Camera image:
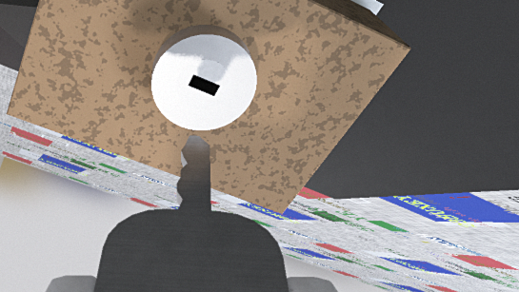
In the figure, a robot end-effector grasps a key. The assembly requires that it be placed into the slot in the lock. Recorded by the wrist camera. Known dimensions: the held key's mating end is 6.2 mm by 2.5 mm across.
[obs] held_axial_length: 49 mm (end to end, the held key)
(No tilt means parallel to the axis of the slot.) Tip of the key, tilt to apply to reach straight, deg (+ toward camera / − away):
-4°
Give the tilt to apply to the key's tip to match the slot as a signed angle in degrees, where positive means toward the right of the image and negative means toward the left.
-4°
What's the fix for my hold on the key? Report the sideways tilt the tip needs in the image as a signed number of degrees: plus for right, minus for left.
-4°
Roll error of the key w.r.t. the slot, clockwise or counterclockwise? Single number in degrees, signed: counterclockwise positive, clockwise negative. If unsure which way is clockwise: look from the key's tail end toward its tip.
+24
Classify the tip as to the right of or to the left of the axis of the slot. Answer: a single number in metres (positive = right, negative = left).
-0.0036
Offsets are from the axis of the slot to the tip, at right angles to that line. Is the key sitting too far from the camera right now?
Yes
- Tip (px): (193, 140)
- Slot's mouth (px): (204, 85)
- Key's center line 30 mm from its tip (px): (191, 255)
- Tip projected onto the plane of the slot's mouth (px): (190, 103)
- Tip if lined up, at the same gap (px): (209, 121)
